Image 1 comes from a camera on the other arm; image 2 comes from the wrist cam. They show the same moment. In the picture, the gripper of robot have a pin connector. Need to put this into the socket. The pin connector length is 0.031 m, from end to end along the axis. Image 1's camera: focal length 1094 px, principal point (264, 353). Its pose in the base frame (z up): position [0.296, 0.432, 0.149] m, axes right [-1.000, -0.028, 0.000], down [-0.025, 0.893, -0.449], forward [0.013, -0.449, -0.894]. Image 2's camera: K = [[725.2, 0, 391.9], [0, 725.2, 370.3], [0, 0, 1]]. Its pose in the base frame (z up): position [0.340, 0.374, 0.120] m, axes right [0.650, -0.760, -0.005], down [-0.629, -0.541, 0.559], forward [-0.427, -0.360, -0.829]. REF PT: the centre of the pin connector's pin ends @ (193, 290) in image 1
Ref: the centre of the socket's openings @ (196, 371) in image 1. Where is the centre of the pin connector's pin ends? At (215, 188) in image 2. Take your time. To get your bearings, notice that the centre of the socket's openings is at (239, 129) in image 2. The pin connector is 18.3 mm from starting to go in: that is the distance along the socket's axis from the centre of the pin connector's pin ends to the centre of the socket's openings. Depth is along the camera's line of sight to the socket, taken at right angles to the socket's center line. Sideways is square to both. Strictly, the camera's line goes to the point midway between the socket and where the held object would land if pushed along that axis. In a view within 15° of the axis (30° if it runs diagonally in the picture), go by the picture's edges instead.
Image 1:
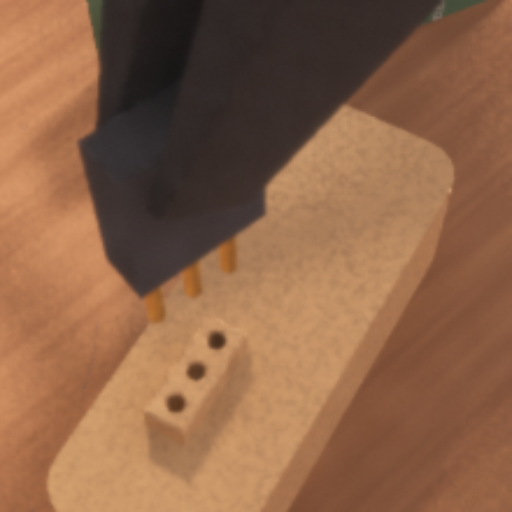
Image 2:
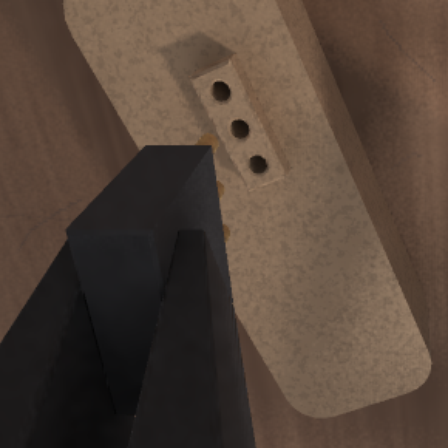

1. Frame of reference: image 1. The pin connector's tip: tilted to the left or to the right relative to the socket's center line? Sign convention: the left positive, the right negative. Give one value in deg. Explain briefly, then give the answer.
Tip at (193, 290)
30 mm back along its center line: (173, 119)
If it were straight, that would be at (173, 119)
The difference has a component of 0.0 px to the right
At about 11.38 px/mm, that's 0.0 / 11.38 = 0.0 mm
Its tail end leans asin(0.0 / 30) = 0° that way
Answer: 0
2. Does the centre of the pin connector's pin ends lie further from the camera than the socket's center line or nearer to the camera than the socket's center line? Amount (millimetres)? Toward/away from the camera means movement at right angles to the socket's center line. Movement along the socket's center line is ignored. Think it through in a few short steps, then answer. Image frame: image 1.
Image 1: tip at (193, 290), socket at (196, 371)
Image 2: tip at (215, 188), socket at (239, 129)
Let g be the gap along the axis, d the offset away from image 1's camera, and s the offset to the right in image 1
s ≈ 0.9 mm
In image 1 it looks 9.1 mm out along the axis: 0.44 g + 0.9 d - 0.01 s = 9.1
In image 2 it looks 1.2 mm across the axis (right is positive): 0.99 d + 0.11 s = 1.2
Solving: g = 18.4 mm, d = 1.1 mm
Answer: further, 1.1 mm
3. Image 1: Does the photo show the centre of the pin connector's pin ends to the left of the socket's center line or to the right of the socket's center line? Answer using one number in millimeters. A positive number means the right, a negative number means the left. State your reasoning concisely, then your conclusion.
Tip at (193, 290), socket at (196, 371)
Gap along the axis ≈ 18.3 mm
Pushed straight in, it lands at (201, 362)
Its miss has a component of 6.7 px to the right
Scale that way ≈ 7.87 px/mm
Offset = 6.7 / 7.87 = 0.9 mm
Answer: 0.9
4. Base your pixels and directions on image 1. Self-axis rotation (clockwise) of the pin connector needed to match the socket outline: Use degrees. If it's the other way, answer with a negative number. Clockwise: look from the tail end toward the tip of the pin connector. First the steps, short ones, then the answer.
Across its tip, its midline runs from (150, 319) to (235, 261)
Matched to the socket, that would run from (165, 331) to (220, 251)
So it's rolled about 22° clockwise
Answer: -22
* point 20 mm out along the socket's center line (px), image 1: (186, 292)
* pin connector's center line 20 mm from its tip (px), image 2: (168, 268)
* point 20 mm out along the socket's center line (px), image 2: (205, 182)
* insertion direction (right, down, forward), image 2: [0.00, -0.56, 0.83]
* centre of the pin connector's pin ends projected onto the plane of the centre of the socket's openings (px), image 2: (244, 139)
